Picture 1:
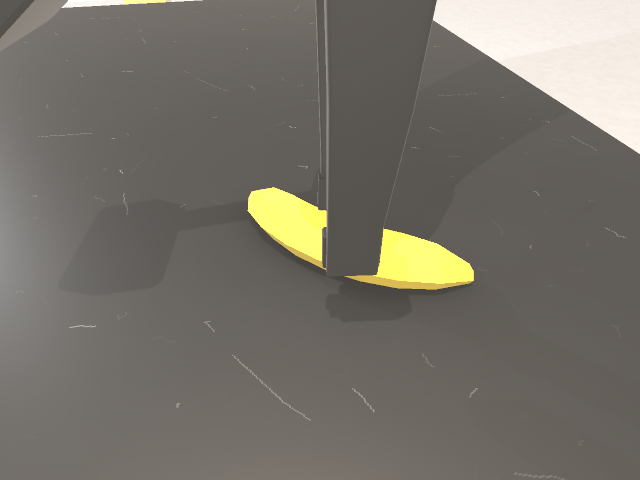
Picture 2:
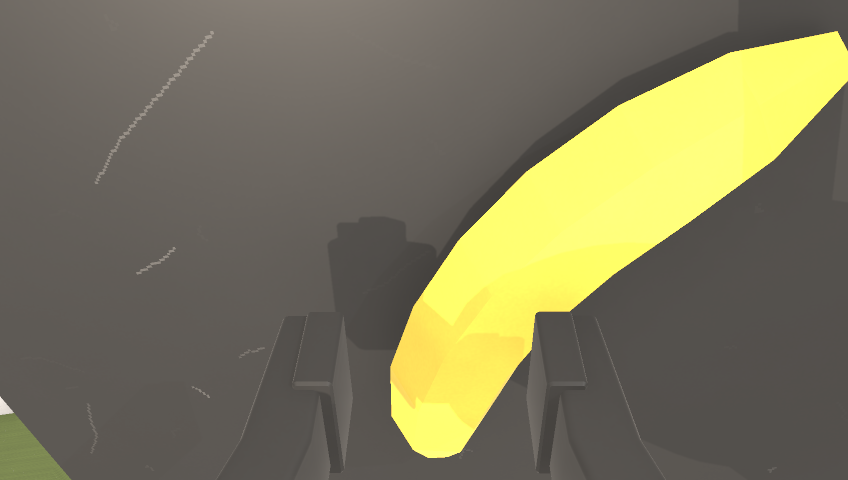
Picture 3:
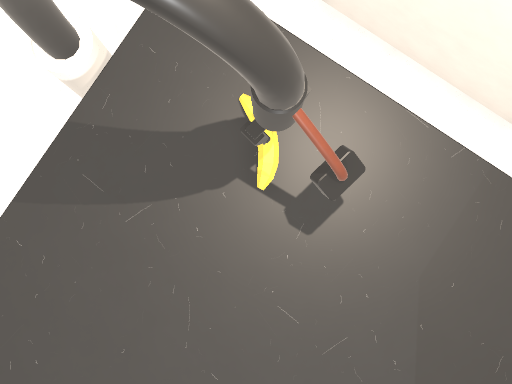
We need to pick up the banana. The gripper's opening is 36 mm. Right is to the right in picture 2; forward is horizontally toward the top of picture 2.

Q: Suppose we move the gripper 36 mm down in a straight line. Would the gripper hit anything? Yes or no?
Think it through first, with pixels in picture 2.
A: Path of the gripper's tip: (439, 357) to (438, 248)
Height above the table: 34 mm to -1 mm
After 9 mm, a finger hits the banana at (529, 313).
Answer: Yes
